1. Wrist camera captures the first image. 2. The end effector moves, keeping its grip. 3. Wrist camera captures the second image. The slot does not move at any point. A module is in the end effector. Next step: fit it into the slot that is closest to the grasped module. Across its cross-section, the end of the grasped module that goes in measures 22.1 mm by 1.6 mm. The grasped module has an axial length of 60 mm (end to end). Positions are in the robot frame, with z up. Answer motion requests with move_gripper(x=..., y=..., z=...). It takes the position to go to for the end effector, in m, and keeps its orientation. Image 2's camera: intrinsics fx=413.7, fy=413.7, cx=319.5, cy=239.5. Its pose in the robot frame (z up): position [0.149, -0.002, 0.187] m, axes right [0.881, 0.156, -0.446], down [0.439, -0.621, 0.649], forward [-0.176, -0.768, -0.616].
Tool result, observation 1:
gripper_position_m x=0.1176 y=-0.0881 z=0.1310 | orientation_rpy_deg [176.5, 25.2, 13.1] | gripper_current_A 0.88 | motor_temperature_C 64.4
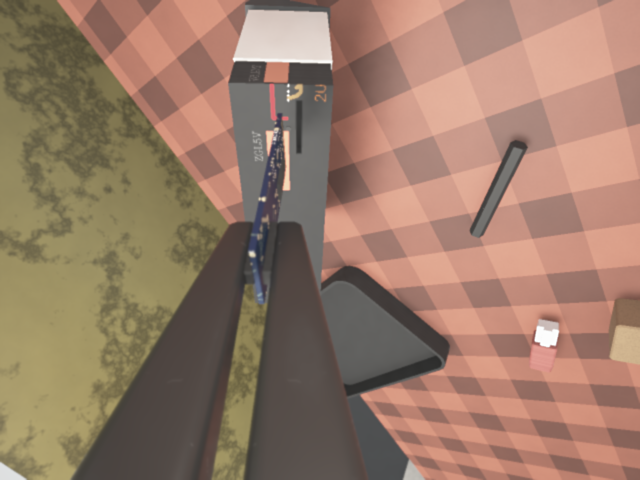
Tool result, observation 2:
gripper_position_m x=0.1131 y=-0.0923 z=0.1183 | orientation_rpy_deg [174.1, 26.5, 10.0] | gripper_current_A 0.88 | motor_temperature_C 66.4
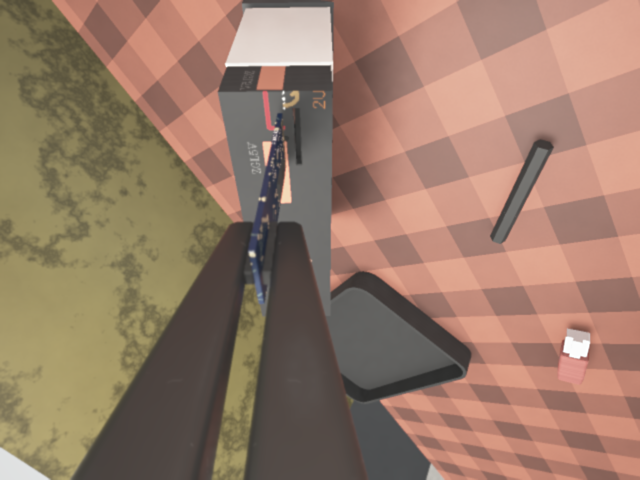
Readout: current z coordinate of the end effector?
0.1183
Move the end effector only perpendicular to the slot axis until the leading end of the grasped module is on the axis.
move_gripper(x=0.1178, y=-0.0913, z=0.1159)
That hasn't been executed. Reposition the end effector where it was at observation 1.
move_gripper(x=0.1176, y=-0.0881, z=0.1310)
